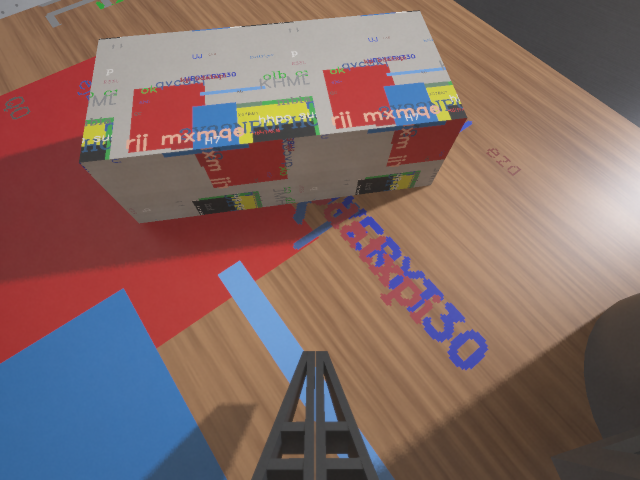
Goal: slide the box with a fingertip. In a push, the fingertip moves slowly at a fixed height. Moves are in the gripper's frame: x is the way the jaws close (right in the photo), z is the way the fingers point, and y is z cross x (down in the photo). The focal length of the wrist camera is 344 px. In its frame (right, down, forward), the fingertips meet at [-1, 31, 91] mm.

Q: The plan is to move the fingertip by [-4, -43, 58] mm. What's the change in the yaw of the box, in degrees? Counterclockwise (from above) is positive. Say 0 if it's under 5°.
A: 8
